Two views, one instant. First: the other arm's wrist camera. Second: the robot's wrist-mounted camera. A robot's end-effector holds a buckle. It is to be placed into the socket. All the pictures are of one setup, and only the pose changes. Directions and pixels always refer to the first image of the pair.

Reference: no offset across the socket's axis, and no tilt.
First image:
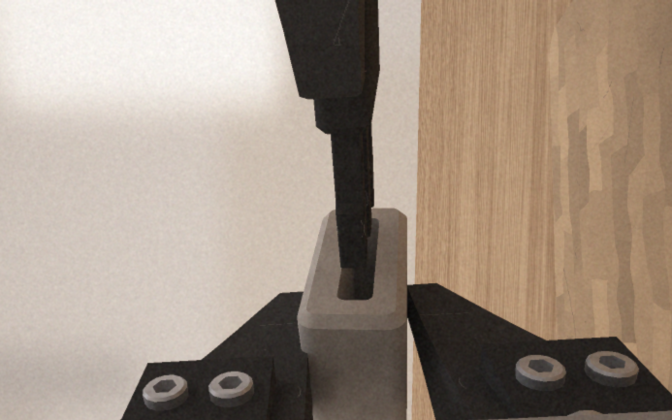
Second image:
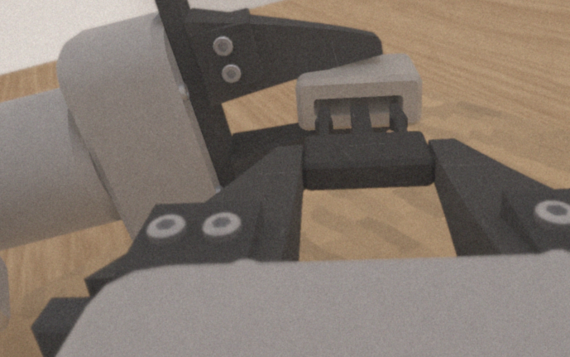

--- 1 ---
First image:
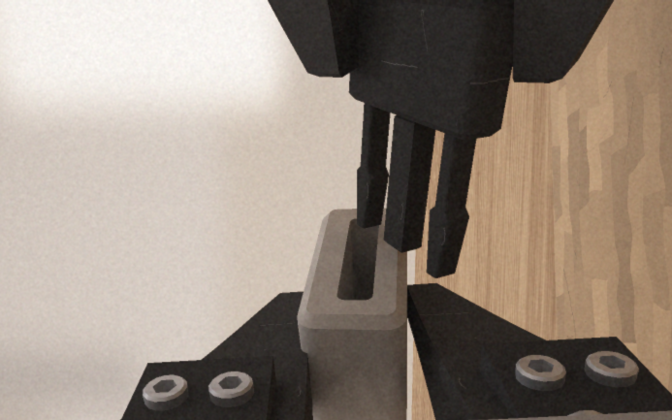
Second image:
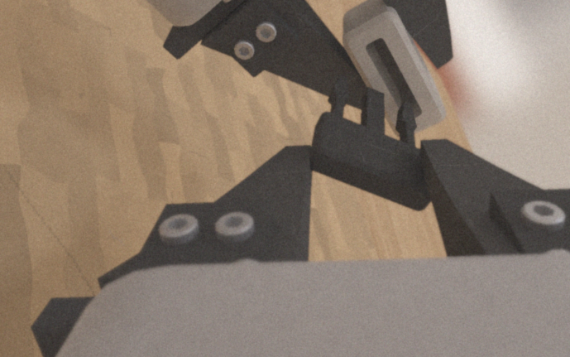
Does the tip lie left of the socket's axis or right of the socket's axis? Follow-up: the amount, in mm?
6.9 mm right
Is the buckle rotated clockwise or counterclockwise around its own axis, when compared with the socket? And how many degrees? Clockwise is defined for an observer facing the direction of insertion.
36° counterclockwise
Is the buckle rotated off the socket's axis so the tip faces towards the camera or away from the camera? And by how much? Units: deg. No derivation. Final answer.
4° towards
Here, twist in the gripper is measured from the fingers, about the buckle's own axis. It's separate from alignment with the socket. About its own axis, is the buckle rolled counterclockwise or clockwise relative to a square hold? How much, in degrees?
27° clockwise
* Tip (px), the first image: (401, 246)
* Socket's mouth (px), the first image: (360, 254)
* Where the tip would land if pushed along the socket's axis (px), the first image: (402, 254)
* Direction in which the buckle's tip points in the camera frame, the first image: [0.00, 0.87, 0.50]

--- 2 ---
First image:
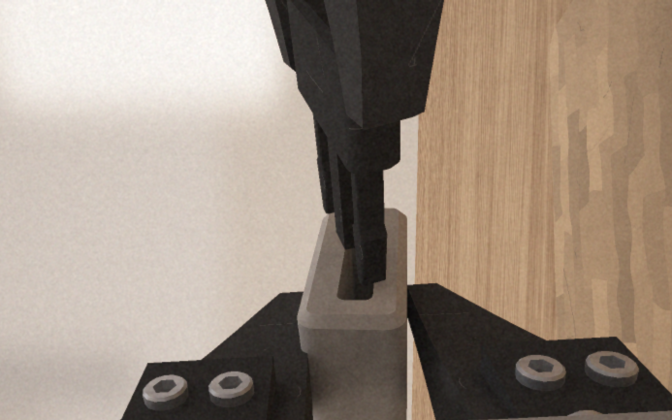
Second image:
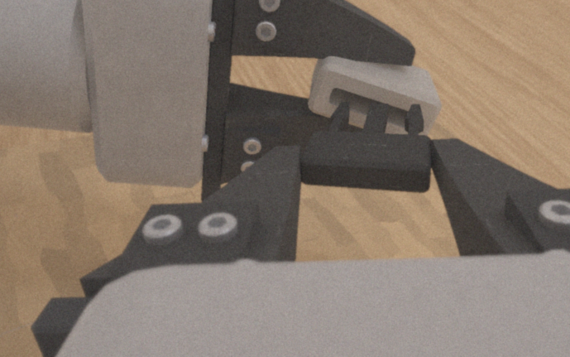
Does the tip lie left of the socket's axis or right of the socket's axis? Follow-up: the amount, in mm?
1.2 mm left
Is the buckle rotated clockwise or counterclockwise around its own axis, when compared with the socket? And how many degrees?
22° counterclockwise
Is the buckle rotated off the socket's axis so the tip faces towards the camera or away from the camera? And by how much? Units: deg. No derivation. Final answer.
10° away
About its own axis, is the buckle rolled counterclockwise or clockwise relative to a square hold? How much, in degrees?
0°
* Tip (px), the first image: (352, 240)
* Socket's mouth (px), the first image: (360, 254)
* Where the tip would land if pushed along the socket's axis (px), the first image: (352, 250)
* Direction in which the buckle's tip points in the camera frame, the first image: [0.13, 0.73, 0.68]

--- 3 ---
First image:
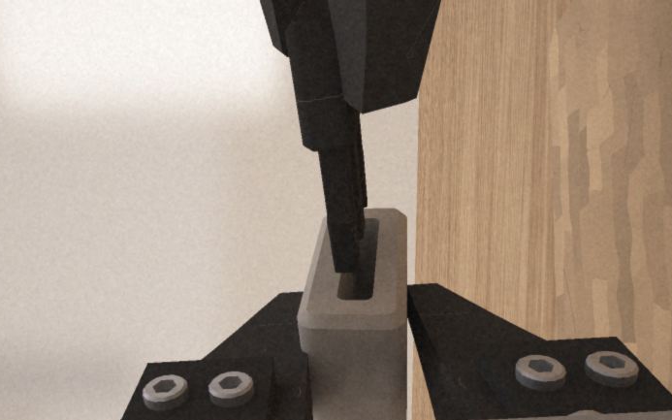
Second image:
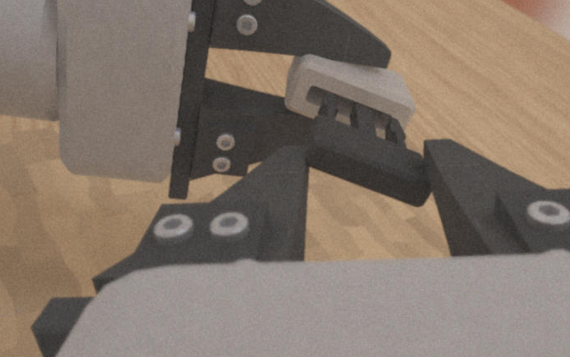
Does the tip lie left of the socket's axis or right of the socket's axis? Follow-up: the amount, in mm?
1.1 mm left
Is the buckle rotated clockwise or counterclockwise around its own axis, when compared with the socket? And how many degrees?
0°
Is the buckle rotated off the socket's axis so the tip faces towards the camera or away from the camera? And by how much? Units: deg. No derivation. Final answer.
3° away
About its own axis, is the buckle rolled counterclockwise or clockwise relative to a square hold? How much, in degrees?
26° clockwise
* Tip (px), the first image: (352, 233)
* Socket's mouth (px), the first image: (360, 254)
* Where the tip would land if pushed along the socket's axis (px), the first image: (353, 246)
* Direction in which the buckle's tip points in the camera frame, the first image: [0.16, 0.80, 0.58]

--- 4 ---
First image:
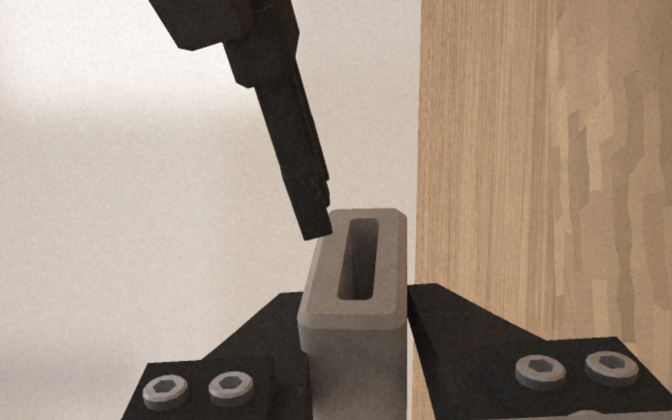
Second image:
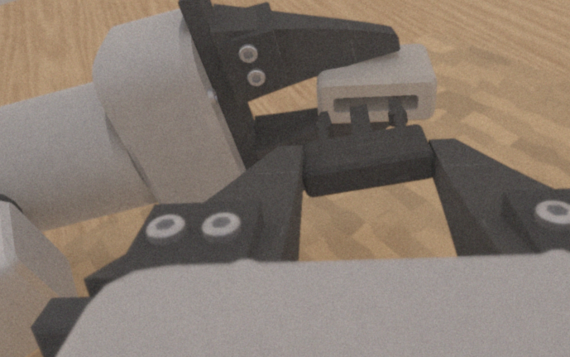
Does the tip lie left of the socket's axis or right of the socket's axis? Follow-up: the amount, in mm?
6.1 mm left
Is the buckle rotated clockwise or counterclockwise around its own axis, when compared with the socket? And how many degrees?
8° counterclockwise
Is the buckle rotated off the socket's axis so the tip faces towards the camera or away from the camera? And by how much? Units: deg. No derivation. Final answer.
3° towards
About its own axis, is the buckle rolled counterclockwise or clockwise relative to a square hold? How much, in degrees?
8° counterclockwise
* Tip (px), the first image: (317, 204)
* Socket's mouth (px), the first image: (360, 254)
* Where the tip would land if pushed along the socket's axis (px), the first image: (324, 272)
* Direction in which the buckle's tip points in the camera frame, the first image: [0.29, 0.83, 0.48]
